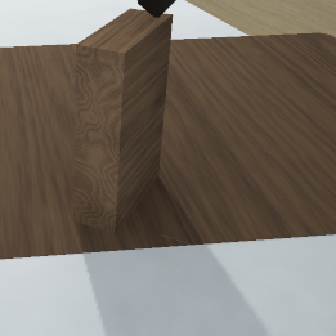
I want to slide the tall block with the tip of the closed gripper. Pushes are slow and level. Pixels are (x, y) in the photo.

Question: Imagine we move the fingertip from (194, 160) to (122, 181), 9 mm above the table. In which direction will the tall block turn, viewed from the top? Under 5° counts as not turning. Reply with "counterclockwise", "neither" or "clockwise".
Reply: counterclockwise
